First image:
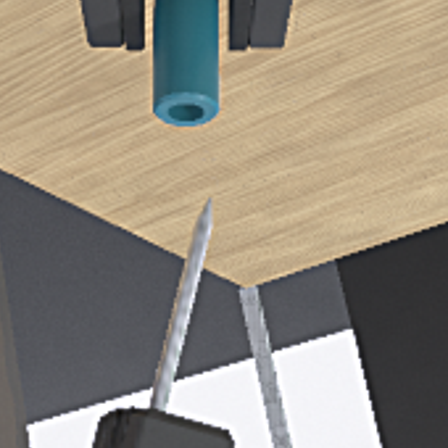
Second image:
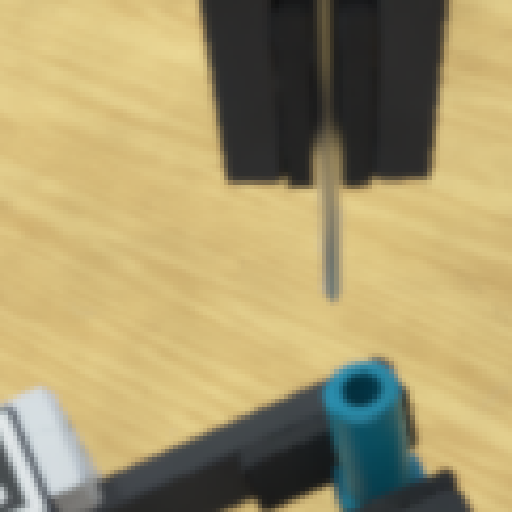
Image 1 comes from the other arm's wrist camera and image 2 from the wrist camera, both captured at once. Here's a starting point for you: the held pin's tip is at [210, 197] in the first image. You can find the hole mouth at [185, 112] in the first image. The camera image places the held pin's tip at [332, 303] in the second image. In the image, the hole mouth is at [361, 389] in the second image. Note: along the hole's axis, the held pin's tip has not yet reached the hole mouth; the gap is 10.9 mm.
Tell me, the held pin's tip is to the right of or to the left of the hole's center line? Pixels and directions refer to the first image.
Right

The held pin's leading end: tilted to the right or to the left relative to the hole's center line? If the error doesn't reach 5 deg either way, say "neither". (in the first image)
Right

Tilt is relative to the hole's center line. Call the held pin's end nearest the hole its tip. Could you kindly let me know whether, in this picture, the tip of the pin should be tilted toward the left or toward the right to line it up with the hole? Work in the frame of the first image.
The tip should be tilted toward the left.

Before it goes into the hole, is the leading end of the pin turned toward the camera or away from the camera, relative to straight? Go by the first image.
toward

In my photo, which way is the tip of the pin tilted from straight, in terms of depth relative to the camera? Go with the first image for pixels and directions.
Toward the camera

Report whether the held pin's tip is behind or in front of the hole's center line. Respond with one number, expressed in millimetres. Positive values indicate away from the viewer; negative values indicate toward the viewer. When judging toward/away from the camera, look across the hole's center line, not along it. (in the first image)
-0.4
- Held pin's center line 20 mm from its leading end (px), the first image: [168, 362]
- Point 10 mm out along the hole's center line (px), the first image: [185, 191]
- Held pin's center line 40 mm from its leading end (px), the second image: [324, 31]
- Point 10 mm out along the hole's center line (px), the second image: [349, 328]
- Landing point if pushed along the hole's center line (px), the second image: [347, 371]
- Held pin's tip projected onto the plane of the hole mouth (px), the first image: [210, 111]
